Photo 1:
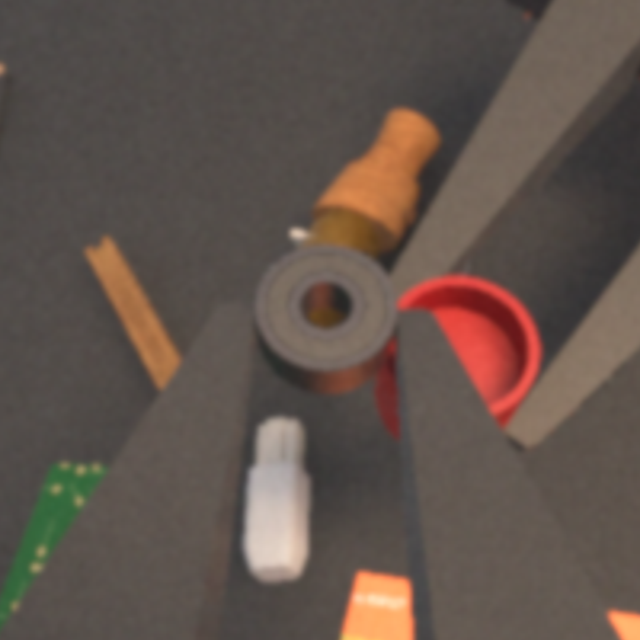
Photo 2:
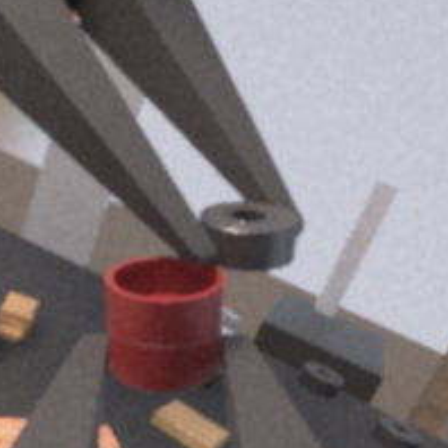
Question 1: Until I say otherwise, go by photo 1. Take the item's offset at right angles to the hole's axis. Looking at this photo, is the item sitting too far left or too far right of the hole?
It's sitting too far left.
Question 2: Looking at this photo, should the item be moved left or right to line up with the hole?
It should be moved right.
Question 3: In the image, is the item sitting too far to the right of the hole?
No
